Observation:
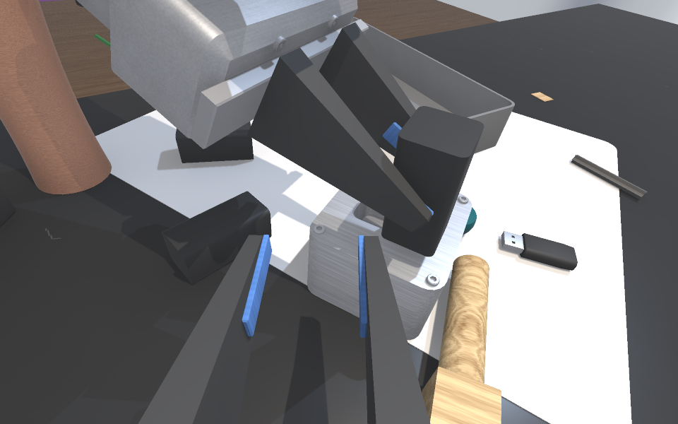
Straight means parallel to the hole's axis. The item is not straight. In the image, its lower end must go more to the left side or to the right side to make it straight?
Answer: left
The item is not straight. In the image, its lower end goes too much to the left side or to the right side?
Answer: right
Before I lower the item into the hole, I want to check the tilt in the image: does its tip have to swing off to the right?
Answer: No
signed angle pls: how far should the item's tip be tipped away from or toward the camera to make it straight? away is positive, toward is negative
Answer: -4°
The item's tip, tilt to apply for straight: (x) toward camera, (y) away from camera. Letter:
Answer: x
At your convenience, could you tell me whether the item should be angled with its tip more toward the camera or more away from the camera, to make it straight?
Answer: Toward
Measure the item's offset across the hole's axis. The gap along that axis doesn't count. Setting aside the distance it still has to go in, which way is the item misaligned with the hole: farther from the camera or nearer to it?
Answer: Nearer
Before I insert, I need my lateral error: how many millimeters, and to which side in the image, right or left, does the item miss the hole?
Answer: 15.5 mm, right
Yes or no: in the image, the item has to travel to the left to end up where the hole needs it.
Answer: Yes
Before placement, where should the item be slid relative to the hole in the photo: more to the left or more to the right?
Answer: It should be slid more to the left.
